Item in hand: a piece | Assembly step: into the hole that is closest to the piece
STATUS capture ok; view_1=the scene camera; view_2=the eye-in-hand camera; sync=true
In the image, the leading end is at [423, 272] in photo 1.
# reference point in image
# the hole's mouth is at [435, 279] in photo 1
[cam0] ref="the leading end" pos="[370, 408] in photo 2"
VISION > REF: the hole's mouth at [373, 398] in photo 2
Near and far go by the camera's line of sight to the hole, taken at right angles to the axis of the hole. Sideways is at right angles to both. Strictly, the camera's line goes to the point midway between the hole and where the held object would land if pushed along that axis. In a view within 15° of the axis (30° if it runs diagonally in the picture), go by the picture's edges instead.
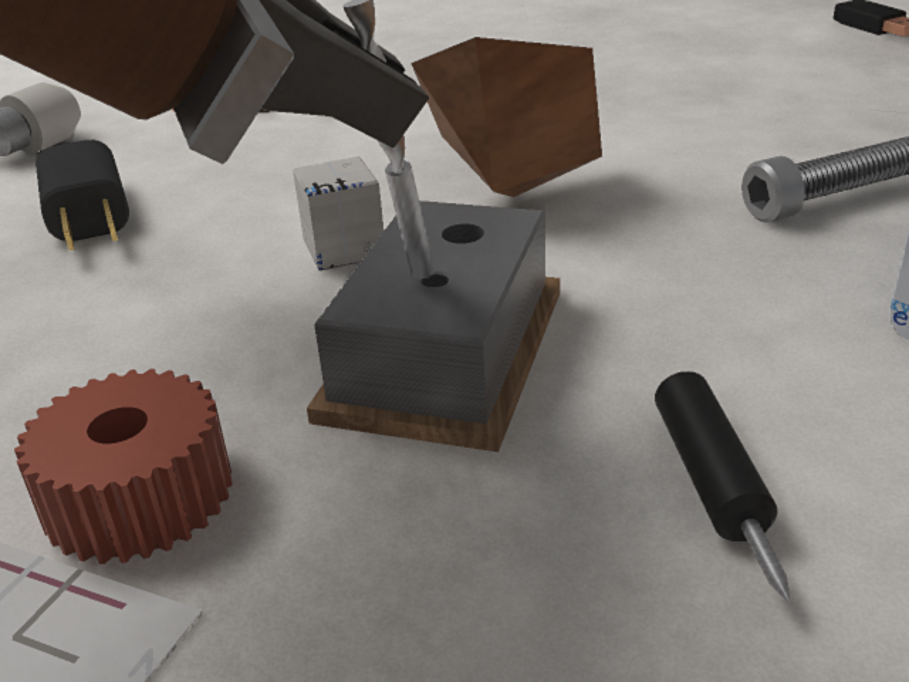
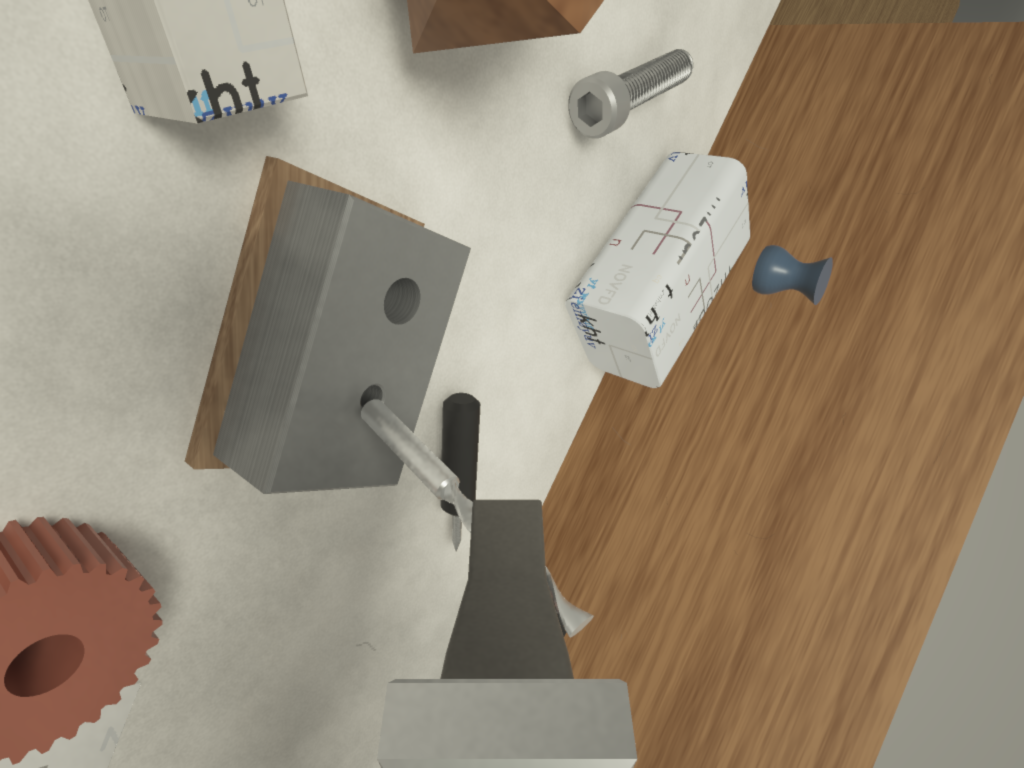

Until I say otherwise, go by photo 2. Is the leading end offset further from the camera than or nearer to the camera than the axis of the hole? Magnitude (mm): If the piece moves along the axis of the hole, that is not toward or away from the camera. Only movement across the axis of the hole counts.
1.7 mm nearer

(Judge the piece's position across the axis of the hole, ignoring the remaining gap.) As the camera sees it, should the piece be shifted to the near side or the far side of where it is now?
the far side

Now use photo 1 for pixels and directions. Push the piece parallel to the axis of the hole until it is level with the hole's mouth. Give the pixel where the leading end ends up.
[424, 281]

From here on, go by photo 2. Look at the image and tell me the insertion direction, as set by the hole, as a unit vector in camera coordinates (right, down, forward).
[-0.76, -0.32, 0.56]

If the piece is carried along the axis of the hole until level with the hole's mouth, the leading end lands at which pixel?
[363, 404]

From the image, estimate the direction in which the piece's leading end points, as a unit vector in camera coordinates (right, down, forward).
[-0.65, -0.52, 0.56]

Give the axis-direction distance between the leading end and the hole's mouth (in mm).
2.4

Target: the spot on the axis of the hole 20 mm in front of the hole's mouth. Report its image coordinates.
[434, 430]

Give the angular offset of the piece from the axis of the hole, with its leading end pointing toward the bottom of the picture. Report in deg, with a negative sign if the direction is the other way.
-13

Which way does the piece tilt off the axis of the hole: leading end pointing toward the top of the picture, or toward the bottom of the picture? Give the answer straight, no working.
up

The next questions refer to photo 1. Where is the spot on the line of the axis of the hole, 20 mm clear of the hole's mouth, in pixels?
[429, 199]

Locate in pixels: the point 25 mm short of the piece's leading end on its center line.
[401, 183]

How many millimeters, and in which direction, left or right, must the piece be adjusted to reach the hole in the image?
2.6 mm, right

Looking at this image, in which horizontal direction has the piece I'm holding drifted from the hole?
To the left.

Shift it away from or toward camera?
Away

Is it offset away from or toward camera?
Toward
